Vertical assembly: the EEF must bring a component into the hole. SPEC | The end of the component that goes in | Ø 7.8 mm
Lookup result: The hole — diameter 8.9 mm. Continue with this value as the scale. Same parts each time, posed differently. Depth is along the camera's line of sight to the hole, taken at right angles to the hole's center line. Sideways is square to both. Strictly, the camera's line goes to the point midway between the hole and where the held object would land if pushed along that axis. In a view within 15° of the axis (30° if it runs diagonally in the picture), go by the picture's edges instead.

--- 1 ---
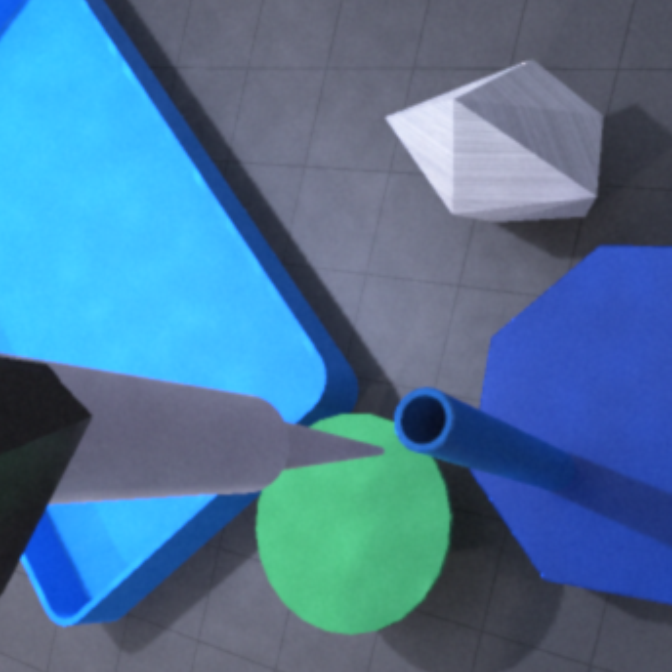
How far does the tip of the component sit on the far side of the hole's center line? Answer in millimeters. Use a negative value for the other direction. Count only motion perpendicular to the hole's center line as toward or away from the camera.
6
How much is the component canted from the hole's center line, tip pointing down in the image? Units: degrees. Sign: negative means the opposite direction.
-4
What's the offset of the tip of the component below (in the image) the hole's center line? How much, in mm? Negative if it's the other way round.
8

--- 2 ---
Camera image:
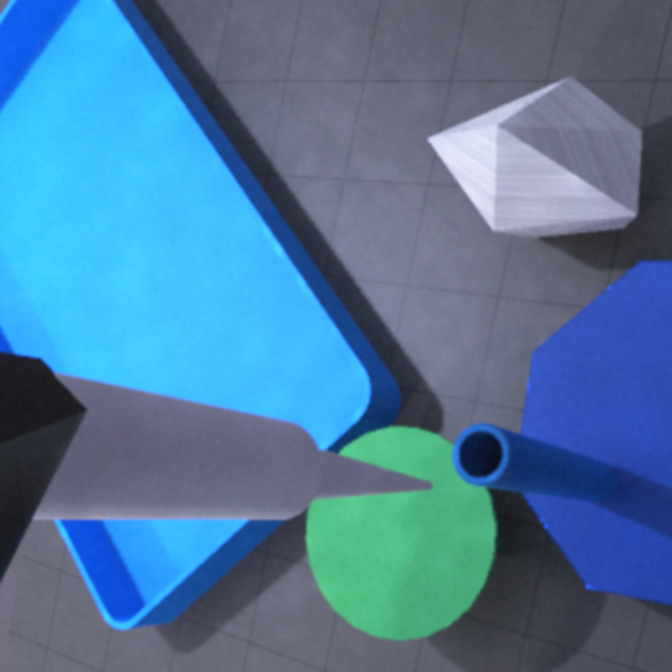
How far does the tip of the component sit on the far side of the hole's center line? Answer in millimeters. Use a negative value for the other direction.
4
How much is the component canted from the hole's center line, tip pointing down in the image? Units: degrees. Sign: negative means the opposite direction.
0
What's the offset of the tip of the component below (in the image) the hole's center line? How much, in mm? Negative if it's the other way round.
7

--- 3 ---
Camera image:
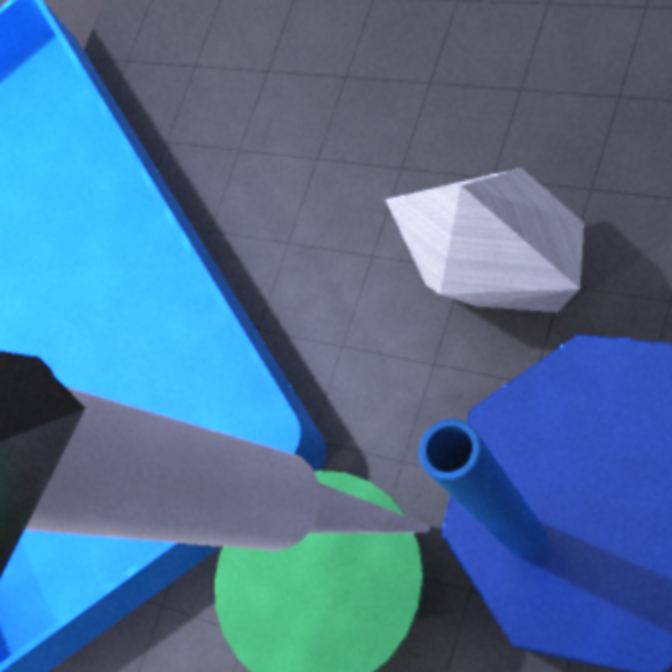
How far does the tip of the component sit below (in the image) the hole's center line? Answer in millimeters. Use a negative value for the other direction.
15
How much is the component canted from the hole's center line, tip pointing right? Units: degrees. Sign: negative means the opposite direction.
6
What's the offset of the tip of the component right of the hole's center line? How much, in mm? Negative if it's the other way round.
-4

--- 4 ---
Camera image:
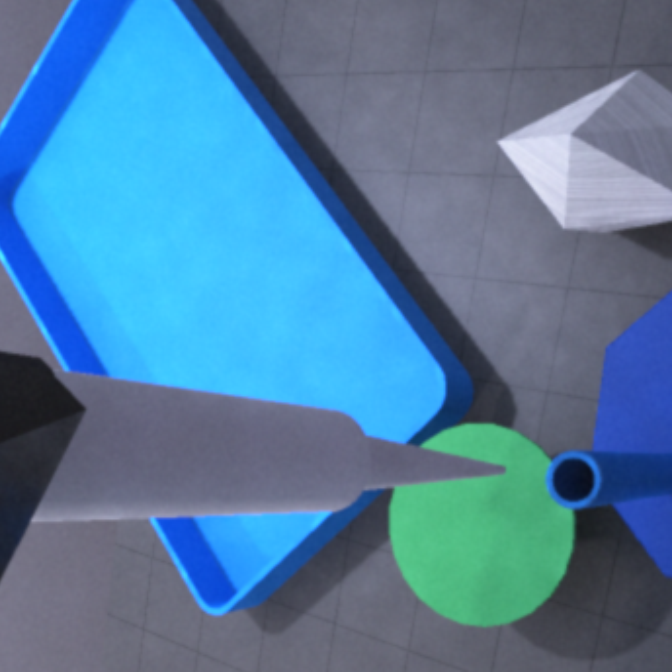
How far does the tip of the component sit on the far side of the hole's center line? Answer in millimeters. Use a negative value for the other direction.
2
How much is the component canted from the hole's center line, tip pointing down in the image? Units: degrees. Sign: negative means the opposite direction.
2
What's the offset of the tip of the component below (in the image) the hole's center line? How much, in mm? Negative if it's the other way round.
-2

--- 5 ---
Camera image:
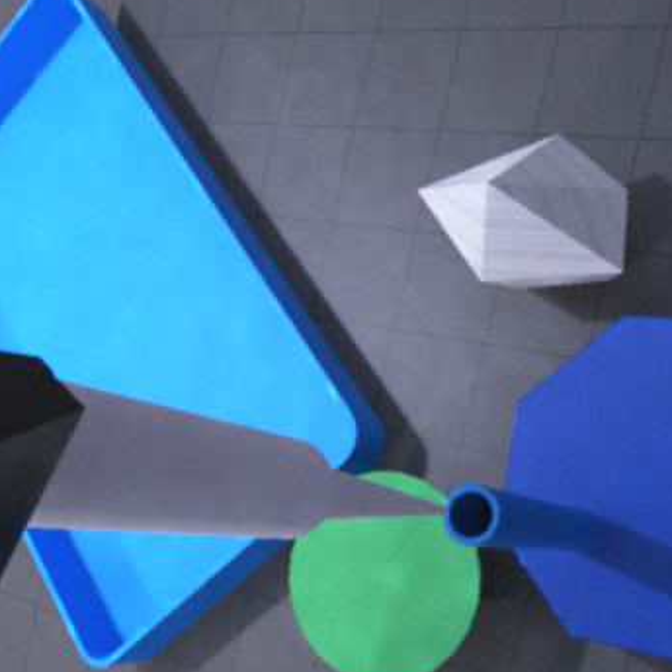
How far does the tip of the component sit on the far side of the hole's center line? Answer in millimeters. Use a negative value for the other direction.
0
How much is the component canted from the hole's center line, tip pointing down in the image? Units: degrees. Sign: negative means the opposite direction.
0
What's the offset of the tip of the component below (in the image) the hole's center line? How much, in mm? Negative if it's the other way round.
0

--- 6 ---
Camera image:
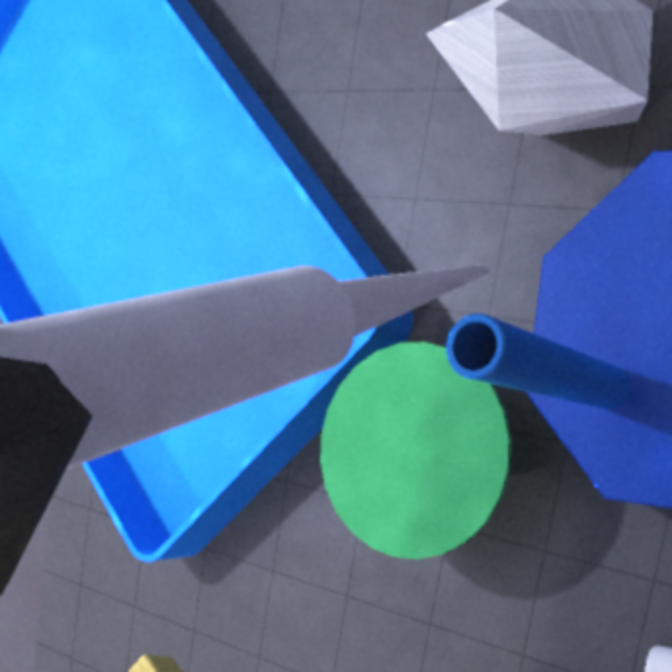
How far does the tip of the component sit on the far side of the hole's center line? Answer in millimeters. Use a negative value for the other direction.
-2
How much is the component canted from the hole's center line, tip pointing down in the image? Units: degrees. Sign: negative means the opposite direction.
-17
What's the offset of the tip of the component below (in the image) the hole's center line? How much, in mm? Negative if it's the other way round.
-13
